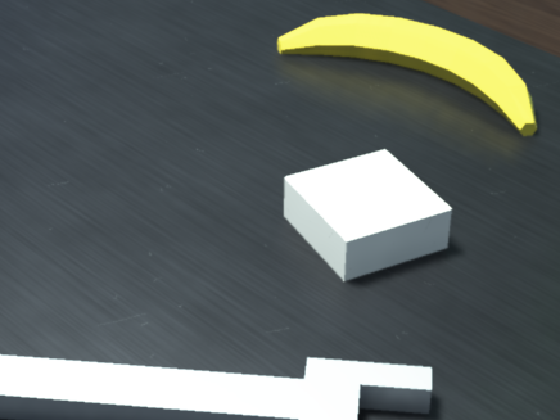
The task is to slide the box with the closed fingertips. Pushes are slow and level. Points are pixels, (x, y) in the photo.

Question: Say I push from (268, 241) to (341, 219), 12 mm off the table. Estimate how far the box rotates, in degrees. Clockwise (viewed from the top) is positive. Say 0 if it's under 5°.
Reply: 0
